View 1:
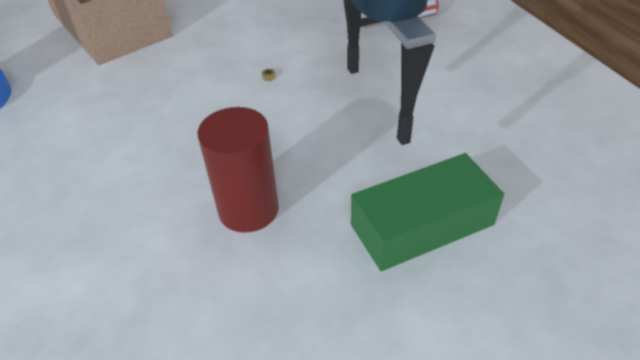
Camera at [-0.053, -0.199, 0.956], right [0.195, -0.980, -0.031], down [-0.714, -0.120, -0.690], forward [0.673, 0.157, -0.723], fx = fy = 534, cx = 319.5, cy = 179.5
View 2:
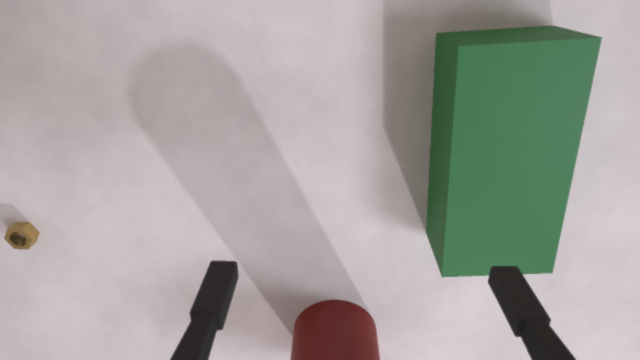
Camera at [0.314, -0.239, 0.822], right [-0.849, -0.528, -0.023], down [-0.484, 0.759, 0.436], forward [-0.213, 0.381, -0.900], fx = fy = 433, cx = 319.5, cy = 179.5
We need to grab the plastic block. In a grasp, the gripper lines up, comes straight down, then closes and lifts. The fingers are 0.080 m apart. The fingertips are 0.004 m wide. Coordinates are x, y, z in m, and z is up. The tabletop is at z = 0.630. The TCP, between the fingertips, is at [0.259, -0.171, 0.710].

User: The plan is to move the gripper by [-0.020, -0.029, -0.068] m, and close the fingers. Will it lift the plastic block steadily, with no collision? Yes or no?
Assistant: No

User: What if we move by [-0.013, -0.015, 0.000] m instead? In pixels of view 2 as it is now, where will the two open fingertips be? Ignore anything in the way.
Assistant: [296, 254] and [553, 259]

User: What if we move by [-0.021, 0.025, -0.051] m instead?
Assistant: [274, 257] and [449, 260]
